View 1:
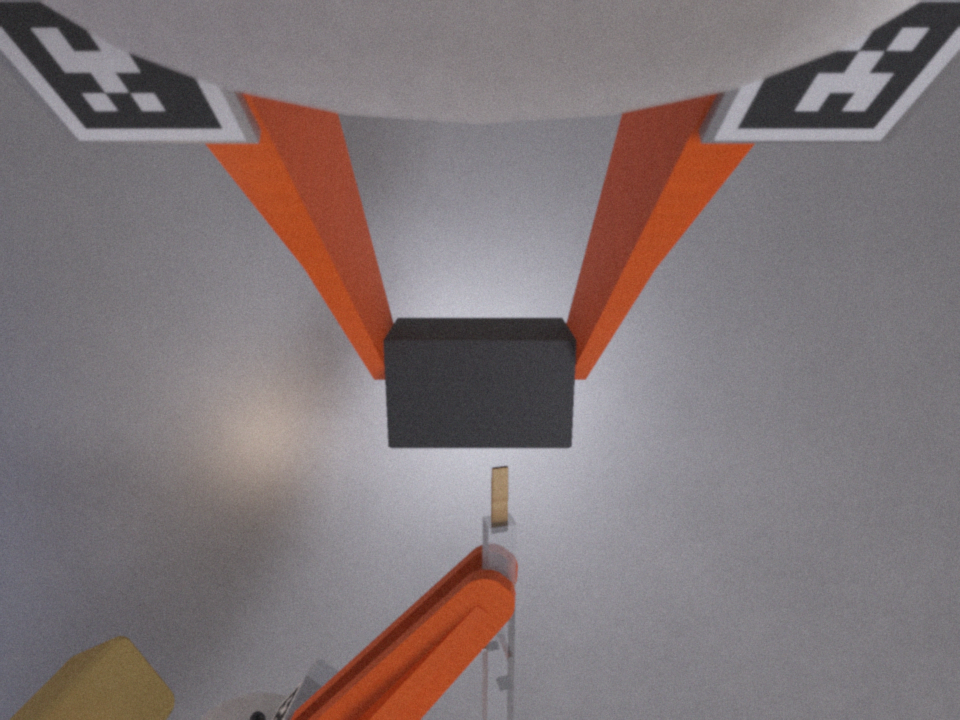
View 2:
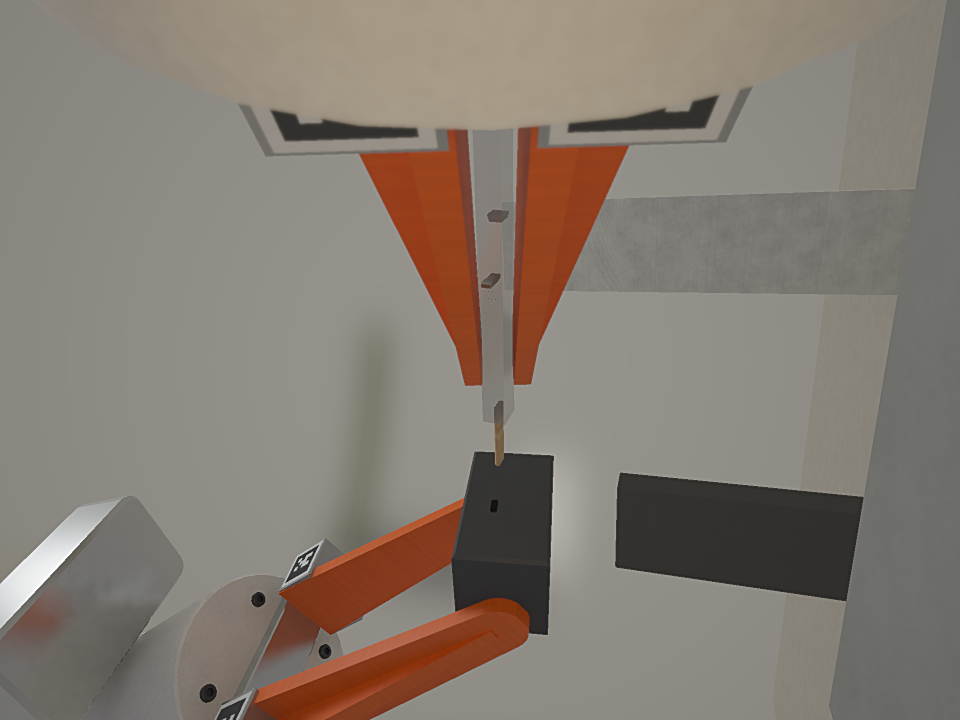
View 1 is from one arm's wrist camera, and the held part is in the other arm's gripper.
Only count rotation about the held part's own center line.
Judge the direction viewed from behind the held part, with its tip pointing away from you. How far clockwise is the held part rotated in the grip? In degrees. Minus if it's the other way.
21
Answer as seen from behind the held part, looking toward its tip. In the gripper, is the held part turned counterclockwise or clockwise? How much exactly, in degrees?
21° clockwise
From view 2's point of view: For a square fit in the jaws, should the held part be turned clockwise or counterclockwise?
Counterclockwise
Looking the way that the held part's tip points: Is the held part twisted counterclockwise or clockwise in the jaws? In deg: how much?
21° clockwise
